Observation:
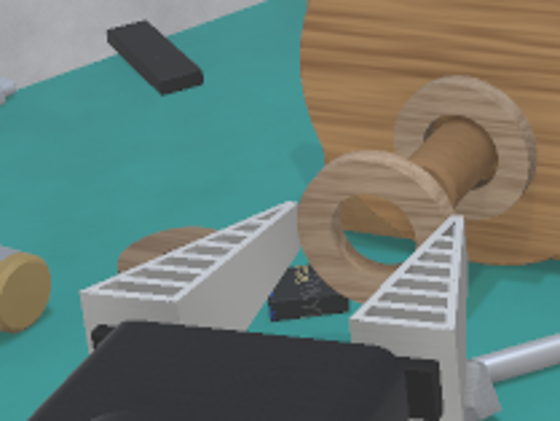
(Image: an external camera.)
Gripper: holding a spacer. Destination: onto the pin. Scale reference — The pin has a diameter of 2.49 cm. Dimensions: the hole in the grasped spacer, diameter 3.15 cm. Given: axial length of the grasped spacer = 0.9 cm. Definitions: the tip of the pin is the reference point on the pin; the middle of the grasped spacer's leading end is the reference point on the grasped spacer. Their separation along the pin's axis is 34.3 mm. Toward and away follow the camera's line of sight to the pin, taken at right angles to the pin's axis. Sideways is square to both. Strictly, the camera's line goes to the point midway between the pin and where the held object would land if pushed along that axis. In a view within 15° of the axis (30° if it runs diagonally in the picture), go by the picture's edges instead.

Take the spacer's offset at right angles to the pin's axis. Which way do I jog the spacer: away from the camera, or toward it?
away
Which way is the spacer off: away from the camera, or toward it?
toward
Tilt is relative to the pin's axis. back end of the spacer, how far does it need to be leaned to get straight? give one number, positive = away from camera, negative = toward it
+4°
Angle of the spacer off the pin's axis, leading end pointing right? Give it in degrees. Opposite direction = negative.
-4
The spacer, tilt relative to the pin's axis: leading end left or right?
left
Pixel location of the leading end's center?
[382, 223]
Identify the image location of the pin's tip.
[422, 191]
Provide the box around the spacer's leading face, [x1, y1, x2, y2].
[307, 149, 459, 295]
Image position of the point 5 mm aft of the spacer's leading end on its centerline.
[377, 230]
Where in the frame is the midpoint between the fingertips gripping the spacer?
[376, 229]
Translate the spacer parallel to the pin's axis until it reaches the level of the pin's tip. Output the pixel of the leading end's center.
[426, 178]
